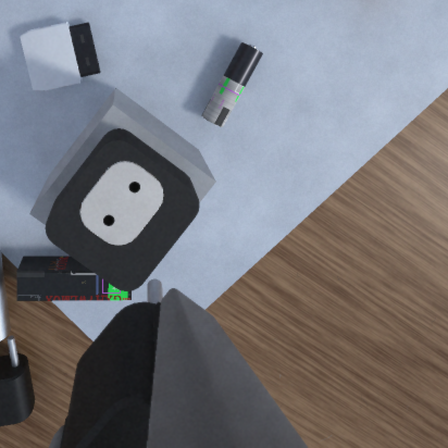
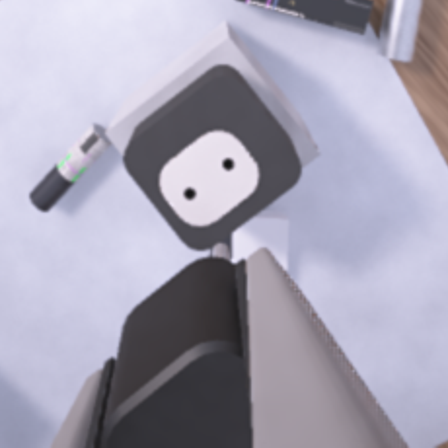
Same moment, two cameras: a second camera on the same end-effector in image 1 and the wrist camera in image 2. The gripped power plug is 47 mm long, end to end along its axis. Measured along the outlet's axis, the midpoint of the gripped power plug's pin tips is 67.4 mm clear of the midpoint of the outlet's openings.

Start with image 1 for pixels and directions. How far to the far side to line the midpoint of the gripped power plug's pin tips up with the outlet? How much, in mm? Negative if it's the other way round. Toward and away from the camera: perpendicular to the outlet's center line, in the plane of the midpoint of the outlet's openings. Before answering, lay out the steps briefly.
Image 1: tip at (135, 308), outlet at (121, 203)
Image 2: tip at (191, 273), outlet at (209, 179)
Let g be the gap along the axis, d the offset away from image 1's camera, and s the offset to the right in image 1
s ≈ 4.8 mm
In image 1 it looks 29.4 mm out along the axis: 0.39 g + 0.92 d - 0.03 s = 29.4
In image 2 it looks 22.9 mm out along the axis: 0.4 g - 0.89 d - 0.21 s = 22.9
Solving: g = 67.5 mm, d = 3.5 mm
=> -3.5
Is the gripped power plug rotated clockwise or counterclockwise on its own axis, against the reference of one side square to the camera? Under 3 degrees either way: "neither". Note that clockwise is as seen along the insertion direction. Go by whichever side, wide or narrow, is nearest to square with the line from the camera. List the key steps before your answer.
Across its tip, its midline runs from (129, 304) to (140, 312)
Square to the camera, that would run from (128, 307) to (142, 308)
So it's rolled about 36° clockwise
=> Clockwise
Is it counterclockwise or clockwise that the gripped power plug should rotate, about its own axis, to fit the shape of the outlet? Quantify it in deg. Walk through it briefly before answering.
Across its tip, its midline runs from (129, 304) to (140, 312)
Matched to the outlet, that would run from (129, 304) to (140, 312)
So it's rolled about 0°
=> 0 degrees
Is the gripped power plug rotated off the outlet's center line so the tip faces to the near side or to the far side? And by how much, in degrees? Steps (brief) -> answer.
If it were straight, the gripped power plug would be seen about 34° from end-on
It's seen about 36° from end-on
Its back end leans 36 - 34 = 2° to the far side, so its tip points to the near side
=> 2 degrees to the near side
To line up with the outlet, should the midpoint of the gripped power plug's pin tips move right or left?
Left
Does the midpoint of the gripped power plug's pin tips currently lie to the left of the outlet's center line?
No
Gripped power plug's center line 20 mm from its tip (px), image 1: (133, 361)
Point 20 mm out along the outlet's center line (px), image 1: (121, 224)
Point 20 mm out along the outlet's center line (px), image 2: (208, 204)
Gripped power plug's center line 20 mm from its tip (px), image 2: (192, 326)
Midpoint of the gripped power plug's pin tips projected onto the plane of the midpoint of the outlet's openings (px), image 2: (199, 166)
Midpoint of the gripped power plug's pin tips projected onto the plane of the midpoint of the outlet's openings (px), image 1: (132, 211)
